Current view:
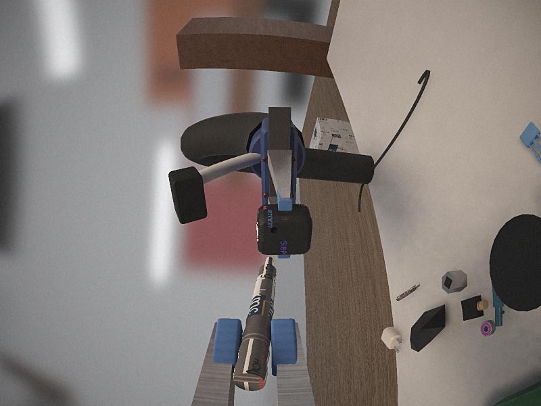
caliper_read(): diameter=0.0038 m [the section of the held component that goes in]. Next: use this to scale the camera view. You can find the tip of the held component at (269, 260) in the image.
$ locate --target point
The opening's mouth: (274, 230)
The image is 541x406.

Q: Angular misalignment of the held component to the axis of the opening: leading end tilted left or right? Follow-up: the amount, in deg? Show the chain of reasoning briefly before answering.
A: Leading end at (269, 260)
50 mm back along its center line: (258, 327)
If it were straight, that would be at (270, 350)
The difference has a component of 10.7 px left
At about 2.95 px/mm, that's 10.7 / 2.95 = 3.6 mm
Its rear end leans asin(3.6 / 50) = 4° that way, so its leading end points right
So: right, 4°
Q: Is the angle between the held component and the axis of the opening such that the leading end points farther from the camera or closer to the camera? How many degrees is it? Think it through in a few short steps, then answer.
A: If it were straight, the held component would be seen about 42° from end-on
It's seen about 27° from end-on
Its rear end leans 42 - 27 = 15° closer to the camera, so its leading end points farther from the camera
So: farther, 15°
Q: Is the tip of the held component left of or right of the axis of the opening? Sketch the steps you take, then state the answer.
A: Leading end at (269, 260), opening at (274, 230)
Gap along the axis ≈ 20.1 mm
Pushed straight in, it lands at (269, 236)
Its miss has a component of 5.0 px left
Scale that way ≈ 1.8 px/mm
Offset = 5.0 / 1.8 = 2.8 mm
So: left
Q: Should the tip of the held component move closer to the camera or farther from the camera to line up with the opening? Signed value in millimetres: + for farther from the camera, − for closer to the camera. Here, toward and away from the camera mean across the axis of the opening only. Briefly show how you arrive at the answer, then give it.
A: Leading end at (269, 260), opening at (274, 230)
Gap along the axis ≈ 20.1 mm
Pushed straight in, it lands at (269, 236)
Its miss has a component of 5.9 px farther from the camera
Scale that way ≈ 1.46 px/mm
Offset = 5.9 / 1.46 = 4.0 mm
So: -4.0
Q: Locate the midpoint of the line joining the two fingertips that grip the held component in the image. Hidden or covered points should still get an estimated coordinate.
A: (256, 325)
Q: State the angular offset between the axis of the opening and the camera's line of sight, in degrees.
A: 35°
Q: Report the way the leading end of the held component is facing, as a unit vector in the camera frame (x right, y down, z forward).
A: [0.07, -0.23, 0.97]
